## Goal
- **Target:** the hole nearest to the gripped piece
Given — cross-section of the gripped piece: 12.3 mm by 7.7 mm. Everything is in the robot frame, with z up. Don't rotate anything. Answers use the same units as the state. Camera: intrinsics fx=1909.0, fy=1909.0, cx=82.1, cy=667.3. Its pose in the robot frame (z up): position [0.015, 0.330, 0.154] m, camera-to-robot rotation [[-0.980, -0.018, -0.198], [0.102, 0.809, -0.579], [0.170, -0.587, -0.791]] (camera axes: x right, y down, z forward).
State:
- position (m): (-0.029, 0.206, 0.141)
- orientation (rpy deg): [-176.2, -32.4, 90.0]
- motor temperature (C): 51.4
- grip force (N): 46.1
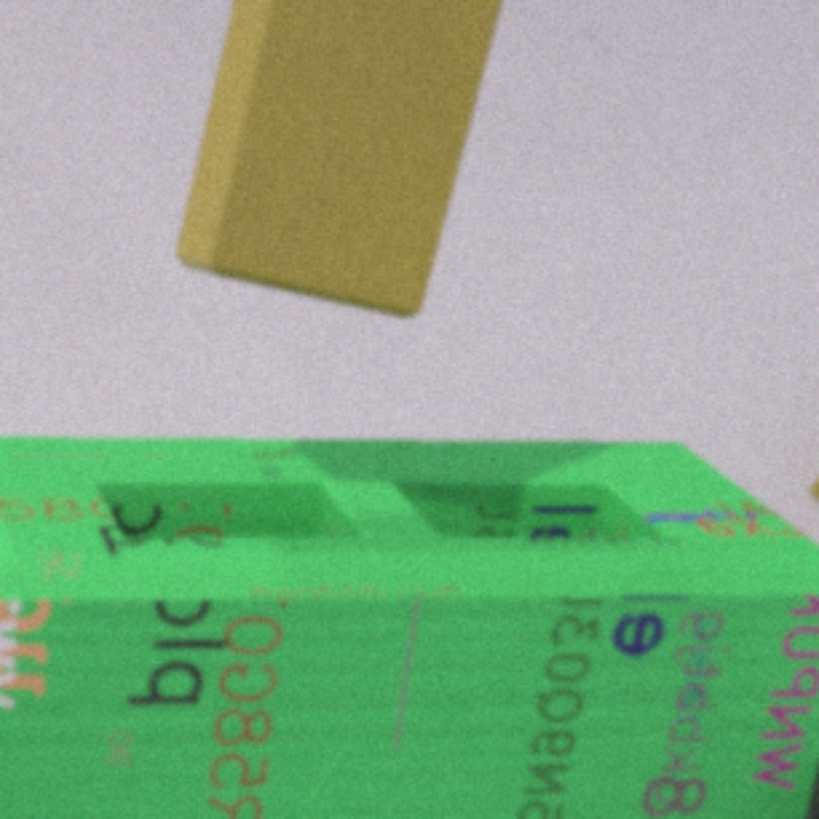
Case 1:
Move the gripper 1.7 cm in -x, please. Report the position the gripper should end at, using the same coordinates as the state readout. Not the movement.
(-0.046, 0.206, 0.141)

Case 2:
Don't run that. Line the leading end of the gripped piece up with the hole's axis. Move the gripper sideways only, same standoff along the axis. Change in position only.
(0.002, 0.000, 0.000)
